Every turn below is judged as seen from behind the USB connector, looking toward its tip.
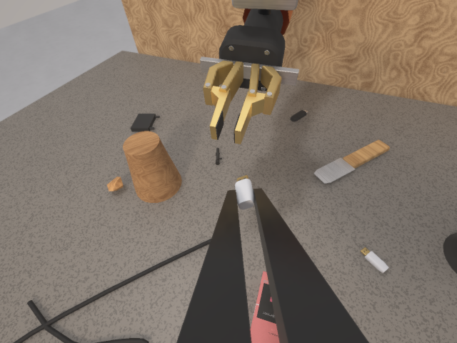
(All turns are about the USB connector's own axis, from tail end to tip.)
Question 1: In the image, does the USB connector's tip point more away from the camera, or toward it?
away

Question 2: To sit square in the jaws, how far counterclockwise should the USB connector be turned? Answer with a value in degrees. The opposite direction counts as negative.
-19
